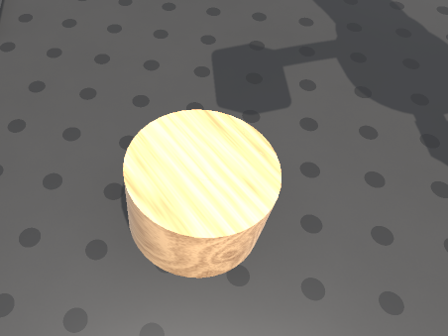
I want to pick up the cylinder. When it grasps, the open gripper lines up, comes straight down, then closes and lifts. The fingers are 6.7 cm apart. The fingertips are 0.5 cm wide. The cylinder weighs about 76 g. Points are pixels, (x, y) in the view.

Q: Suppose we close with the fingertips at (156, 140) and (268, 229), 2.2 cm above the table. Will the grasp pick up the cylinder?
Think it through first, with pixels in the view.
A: Way in: clear.
The fingers overlap it by 1.8 cm from their tips.
Width at the pads: 6.2 cm
Once gripped, the pads press on it about 10° from head-on.
Weight: about 76 g
Center of mass: (197, 193), 0.7 cm horizontally from the middle of where it's gripped
The pads can hold that.
Answer: Yes
